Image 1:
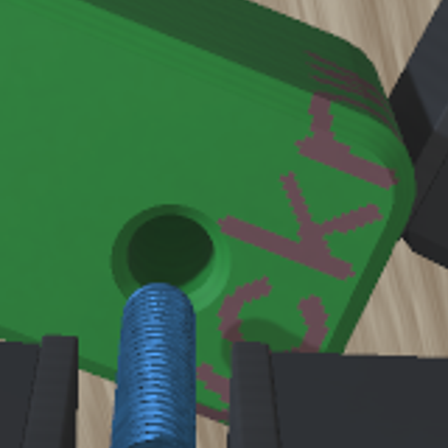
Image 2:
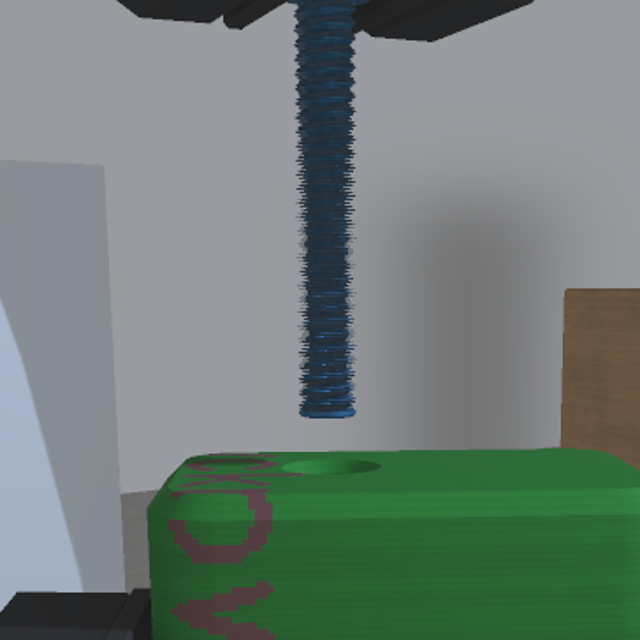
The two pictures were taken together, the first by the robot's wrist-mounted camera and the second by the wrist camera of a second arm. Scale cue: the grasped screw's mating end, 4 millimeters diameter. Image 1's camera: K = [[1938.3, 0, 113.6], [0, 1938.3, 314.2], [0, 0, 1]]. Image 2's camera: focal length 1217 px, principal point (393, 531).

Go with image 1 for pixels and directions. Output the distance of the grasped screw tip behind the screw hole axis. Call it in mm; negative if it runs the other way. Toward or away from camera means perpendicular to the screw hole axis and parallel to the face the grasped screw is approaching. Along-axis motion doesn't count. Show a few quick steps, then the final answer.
Image 1: tip at (159, 315), screw hole at (170, 261)
Image 2: tip at (327, 415), screw hole at (331, 466)
Let g be the gap along the axis, d the offset away from image 1's camera, and s the offset to the right in image 1
s ≈ -0.6 mm
In image 1 it looks 2.9 mm out along the axis: 0.34 g + 0.94 d + 0.01 s = 2.9
In image 2 it looks 3.4 mm out along the axis: 0.99 g + 0.14 d - 0.06 s = 3.4
Solving: g = 3.1 mm, d = 2.0 mm
So: 2.0

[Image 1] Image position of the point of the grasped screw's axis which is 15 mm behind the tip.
(153, 430)

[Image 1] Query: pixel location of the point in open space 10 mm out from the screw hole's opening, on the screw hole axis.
(169, 329)

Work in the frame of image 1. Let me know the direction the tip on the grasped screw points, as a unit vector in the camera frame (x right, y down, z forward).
[0.04, -0.36, 0.93]

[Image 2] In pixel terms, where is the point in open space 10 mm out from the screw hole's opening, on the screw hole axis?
(329, 313)

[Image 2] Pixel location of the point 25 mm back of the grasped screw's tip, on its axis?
(324, 19)

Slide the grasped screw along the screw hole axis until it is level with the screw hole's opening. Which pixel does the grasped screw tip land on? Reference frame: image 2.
(328, 462)

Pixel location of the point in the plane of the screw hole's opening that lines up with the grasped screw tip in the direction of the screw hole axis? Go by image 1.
(159, 294)
